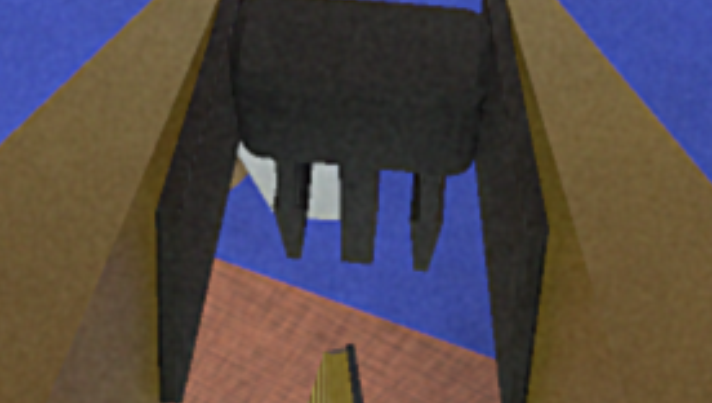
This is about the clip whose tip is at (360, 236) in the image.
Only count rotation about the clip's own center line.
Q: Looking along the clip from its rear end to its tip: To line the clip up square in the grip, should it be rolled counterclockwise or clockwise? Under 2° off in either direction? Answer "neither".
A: counterclockwise
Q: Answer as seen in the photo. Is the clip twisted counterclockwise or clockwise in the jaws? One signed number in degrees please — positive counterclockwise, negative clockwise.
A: -4
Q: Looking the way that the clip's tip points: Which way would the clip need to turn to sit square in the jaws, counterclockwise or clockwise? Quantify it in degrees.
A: counterclockwise, 4°
